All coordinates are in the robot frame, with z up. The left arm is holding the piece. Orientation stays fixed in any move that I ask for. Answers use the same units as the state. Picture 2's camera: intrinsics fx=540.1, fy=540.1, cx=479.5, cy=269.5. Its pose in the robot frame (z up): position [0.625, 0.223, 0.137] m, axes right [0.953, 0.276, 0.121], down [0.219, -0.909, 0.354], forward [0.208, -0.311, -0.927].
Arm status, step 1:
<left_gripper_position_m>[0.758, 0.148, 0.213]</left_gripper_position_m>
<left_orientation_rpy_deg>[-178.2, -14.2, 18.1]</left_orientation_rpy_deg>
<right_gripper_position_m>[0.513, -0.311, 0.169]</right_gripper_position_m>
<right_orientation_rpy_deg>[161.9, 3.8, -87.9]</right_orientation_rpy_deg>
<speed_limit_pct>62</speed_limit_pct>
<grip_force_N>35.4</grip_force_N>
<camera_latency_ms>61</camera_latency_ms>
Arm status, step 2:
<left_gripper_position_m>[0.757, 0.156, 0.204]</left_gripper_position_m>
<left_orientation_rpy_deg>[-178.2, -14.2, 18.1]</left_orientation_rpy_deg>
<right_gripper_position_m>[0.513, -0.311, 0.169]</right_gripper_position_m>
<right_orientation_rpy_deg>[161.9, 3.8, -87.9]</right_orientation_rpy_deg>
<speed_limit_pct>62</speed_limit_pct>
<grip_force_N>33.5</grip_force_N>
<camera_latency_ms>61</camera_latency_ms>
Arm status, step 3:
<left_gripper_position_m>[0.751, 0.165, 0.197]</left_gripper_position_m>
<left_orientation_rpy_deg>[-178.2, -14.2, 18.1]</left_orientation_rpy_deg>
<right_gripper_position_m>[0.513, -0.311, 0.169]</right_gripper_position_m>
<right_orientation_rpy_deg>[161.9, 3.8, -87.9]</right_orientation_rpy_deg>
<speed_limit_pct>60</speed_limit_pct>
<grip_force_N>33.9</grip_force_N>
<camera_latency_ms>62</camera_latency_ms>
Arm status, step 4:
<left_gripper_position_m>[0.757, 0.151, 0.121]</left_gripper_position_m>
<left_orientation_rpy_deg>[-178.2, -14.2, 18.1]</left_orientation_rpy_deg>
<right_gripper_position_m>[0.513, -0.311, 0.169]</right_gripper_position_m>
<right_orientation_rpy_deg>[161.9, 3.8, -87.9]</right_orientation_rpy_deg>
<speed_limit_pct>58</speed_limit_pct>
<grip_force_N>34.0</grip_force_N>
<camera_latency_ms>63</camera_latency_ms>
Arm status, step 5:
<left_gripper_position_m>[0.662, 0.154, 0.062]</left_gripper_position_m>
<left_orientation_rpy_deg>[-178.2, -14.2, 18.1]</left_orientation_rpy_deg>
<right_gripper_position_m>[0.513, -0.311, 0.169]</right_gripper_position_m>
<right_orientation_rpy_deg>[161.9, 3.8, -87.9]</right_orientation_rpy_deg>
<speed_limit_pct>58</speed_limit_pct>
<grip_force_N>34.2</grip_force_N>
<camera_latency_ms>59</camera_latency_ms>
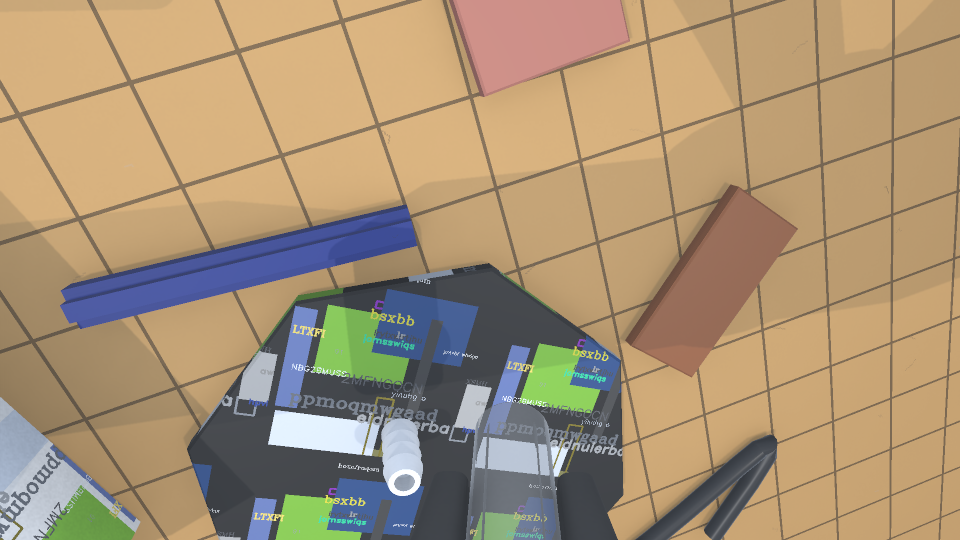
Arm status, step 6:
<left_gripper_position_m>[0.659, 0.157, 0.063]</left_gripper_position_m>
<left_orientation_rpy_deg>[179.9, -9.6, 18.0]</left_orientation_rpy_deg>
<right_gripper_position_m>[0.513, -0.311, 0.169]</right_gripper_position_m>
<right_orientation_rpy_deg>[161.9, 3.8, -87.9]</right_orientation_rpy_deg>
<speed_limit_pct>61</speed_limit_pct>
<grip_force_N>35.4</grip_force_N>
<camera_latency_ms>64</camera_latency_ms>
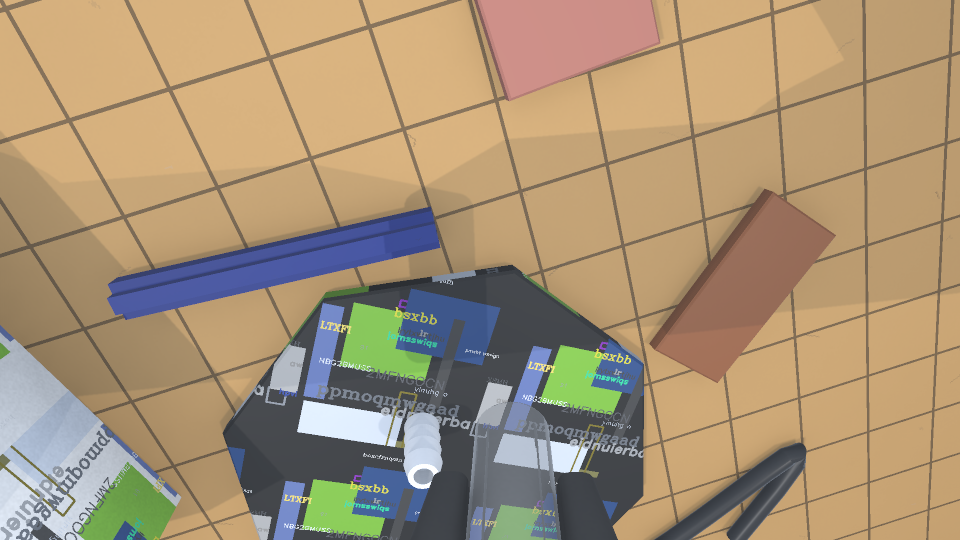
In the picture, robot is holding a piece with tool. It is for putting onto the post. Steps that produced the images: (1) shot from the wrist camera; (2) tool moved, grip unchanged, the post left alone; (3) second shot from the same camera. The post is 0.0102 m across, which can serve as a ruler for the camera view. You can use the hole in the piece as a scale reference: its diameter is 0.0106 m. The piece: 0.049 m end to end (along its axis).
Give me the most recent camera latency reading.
64 ms
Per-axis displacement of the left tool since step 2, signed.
[-0.098, 0.001, -0.141]
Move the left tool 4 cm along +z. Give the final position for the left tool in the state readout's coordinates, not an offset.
[0.659, 0.157, 0.103]
